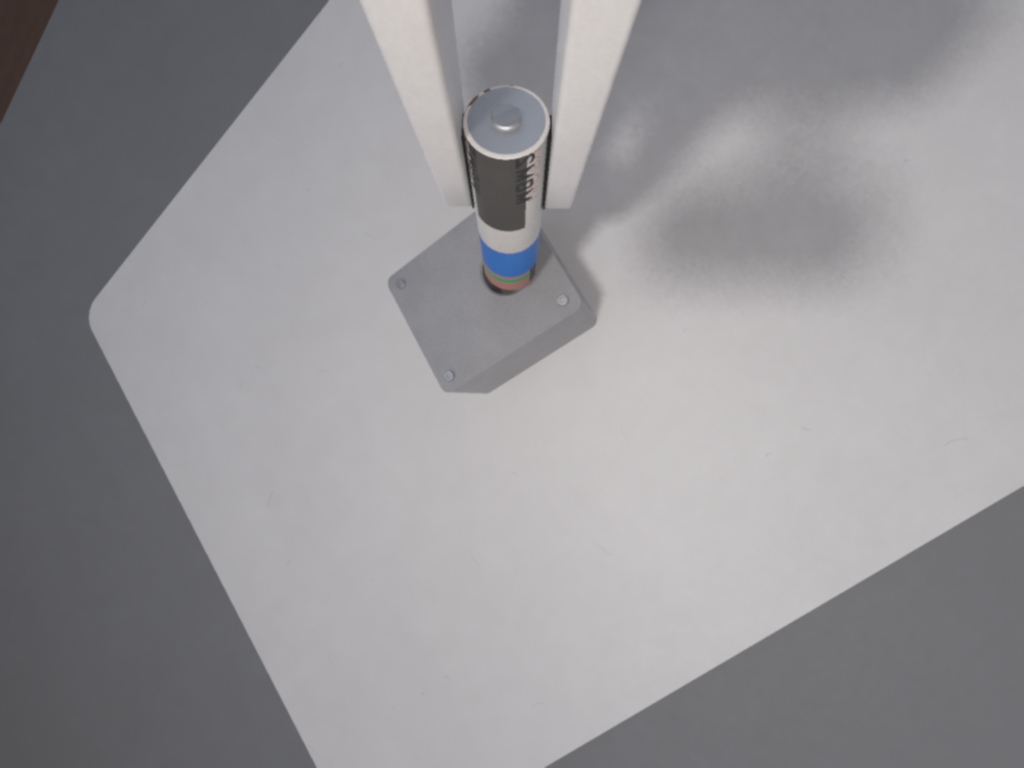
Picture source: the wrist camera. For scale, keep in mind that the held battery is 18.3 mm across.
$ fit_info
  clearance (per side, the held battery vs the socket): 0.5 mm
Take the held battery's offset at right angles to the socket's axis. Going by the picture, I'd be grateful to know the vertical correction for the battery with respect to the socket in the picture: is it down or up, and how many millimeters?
Up, 1 mm
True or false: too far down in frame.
True
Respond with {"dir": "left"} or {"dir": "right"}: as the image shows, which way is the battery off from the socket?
{"dir": "right"}
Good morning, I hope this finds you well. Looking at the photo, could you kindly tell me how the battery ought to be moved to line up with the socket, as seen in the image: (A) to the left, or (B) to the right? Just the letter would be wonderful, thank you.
A
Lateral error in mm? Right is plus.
3 mm
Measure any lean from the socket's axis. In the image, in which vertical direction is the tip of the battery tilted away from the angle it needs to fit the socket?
Down
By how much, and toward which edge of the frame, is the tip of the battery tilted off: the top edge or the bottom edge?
10.5° toward the bottom edge
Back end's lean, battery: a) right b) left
a
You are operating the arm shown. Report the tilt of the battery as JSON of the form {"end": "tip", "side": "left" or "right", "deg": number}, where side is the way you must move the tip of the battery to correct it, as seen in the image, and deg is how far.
{"end": "tip", "side": "right", "deg": 17.9}
